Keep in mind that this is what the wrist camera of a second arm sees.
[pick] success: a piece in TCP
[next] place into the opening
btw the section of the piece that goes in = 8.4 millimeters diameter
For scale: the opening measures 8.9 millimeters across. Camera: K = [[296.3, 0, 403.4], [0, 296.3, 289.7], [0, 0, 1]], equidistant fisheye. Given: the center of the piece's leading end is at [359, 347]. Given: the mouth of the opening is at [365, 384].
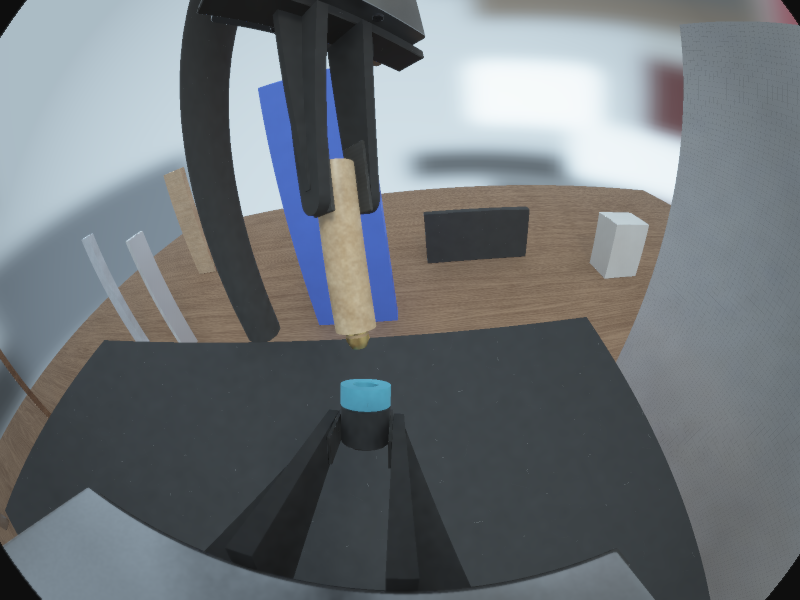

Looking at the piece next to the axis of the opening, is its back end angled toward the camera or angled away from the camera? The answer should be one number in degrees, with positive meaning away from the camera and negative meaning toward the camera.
-12

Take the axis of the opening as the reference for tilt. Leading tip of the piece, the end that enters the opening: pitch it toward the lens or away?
Toward the lens

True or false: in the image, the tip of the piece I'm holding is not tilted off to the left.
True

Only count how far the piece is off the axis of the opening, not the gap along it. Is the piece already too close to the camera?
Yes

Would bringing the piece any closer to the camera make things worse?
Yes
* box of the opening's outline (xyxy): [354, 381, 377, 386]
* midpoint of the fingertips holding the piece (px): [343, 213]
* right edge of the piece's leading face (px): [366, 345]
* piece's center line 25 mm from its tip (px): [347, 278]
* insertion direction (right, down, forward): [-0.03, 1.00, -0.09]
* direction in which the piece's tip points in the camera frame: [0.13, 0.98, 0.14]
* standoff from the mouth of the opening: 0.015 m
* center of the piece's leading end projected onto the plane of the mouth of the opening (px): [358, 386]
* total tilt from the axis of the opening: 16 degrees
